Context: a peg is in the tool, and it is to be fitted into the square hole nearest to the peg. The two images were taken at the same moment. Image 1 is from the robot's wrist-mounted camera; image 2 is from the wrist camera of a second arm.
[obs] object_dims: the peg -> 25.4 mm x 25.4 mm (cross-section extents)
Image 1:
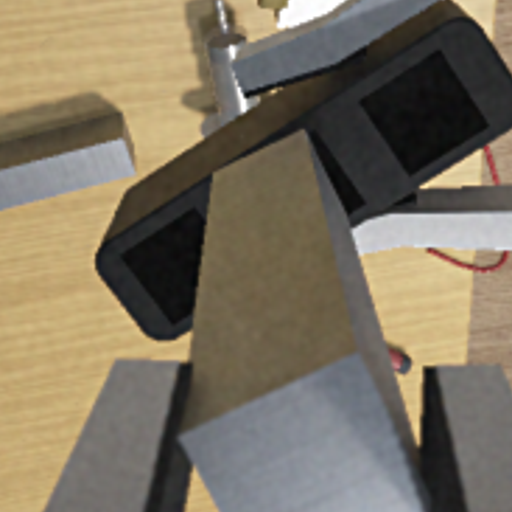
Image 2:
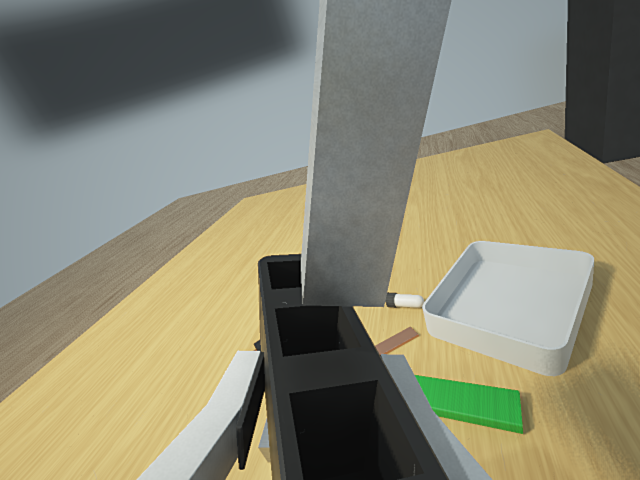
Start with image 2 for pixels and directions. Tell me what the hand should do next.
Swing the peg's rear end 2° left and 3° to the far side, pivoting on its leading end. Roll it 8° counterclockwise, as seen from its rear end. Move the peg 0.007 m left and 0.004 m to the near side. Then push it straight in.
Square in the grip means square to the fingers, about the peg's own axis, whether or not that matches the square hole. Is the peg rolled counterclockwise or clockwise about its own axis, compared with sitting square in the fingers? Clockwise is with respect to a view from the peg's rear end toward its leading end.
Counterclockwise
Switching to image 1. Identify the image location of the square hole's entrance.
(301, 191)
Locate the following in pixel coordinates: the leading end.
(280, 194)
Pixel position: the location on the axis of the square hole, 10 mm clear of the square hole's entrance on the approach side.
(302, 206)
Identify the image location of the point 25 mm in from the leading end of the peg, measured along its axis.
(284, 230)
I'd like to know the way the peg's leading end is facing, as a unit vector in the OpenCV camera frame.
[-0.05, -0.15, 0.99]
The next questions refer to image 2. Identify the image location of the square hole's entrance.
(314, 326)
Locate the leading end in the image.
(338, 282)
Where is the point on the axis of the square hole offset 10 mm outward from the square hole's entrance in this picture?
(316, 302)
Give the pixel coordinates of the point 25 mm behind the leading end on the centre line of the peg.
(347, 215)
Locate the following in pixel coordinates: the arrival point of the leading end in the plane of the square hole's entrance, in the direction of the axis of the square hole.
(335, 321)
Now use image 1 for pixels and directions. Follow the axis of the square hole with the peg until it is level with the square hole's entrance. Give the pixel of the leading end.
(281, 171)
